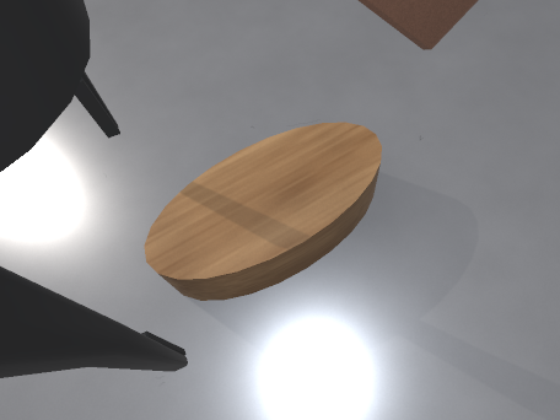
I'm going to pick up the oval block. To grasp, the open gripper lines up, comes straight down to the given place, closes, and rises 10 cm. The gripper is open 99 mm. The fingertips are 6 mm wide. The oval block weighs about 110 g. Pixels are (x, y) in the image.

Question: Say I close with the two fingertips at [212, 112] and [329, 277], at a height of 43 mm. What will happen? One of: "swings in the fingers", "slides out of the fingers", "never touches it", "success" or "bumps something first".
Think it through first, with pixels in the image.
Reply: Way in: clear.
Between the pads: nothing. They close 10 mm short of it.
Answer: never touches it
